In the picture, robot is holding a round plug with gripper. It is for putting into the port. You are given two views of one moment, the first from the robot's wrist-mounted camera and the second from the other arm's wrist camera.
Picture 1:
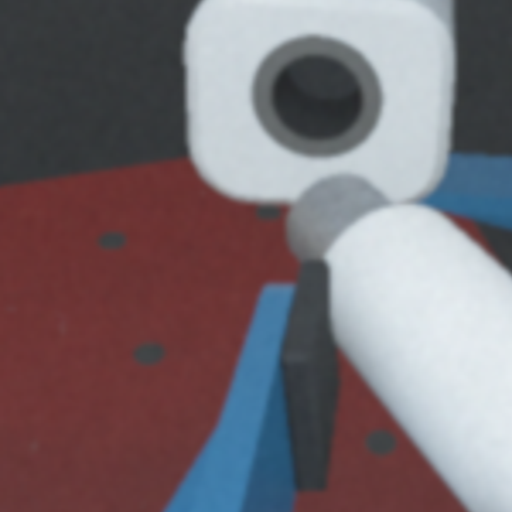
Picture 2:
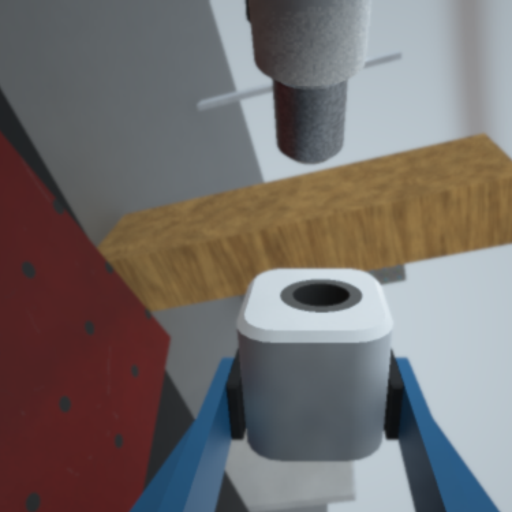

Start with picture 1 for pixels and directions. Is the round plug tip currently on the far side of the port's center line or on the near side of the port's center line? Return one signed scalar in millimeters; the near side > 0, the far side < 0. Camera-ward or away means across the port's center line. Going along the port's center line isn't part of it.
-1
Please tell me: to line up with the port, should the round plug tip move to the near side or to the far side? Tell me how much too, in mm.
1 mm to the near side
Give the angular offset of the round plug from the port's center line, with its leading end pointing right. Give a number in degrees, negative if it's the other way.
-28
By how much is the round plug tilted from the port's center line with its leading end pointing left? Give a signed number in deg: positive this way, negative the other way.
28
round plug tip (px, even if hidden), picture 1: (329,214)
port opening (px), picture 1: (317,98)
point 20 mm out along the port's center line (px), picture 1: (298,167)
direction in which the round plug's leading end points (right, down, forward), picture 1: [-0.49, -0.41, 0.77]
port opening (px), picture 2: (321,294)
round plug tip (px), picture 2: (310,150)
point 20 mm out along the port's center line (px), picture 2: (322,188)
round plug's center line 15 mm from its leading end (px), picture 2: (309,48)
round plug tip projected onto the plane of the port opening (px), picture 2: (310,302)
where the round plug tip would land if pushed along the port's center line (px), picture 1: (348,115)
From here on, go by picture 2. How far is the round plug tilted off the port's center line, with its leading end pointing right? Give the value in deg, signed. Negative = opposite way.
-1
